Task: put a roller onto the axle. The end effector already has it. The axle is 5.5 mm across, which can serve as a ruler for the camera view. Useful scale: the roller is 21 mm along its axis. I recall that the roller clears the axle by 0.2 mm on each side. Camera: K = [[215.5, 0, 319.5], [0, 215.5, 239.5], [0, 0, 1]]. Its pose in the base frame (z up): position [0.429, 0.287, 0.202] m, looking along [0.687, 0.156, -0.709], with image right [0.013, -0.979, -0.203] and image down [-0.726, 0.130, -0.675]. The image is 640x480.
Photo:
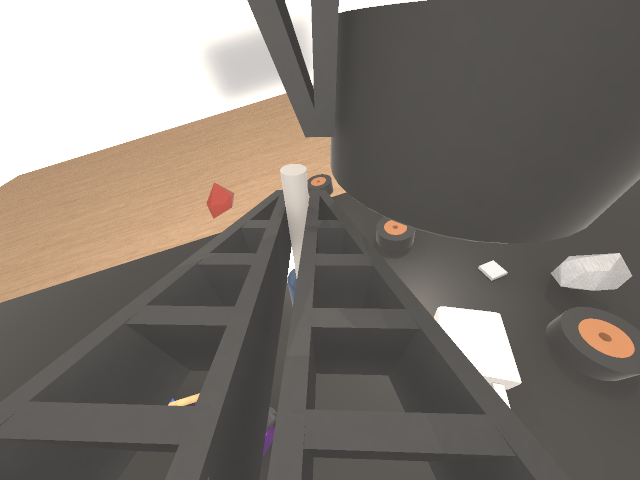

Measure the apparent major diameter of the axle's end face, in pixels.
26 px
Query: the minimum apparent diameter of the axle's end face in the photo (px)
12 px
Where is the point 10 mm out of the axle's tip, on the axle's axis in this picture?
[287, 115]
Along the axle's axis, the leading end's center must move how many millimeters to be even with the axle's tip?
1.3 mm
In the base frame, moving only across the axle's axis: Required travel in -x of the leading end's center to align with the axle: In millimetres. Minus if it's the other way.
-3.2
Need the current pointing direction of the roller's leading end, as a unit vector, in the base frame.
[-0.05, 0.18, -0.98]
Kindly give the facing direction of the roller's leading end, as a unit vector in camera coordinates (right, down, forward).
[0.02, 0.72, 0.69]
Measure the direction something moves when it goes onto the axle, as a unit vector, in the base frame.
[-0.05, 0.18, -0.98]
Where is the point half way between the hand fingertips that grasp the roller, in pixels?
[469, 122]
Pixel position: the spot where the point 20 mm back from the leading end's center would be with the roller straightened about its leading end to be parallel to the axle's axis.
[500, 17]
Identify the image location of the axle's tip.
[293, 169]
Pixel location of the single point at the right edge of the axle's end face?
[306, 170]
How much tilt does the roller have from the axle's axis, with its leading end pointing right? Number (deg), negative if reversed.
0
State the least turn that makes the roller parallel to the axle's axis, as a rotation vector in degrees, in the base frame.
[0, 0, 0]
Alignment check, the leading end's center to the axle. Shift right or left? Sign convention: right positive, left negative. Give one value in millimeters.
-28.8
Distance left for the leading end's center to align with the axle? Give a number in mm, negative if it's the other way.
28.8
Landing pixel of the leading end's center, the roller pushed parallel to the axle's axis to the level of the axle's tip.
[438, 175]
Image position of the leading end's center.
[441, 168]
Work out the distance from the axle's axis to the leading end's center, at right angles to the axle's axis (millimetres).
28.9 mm
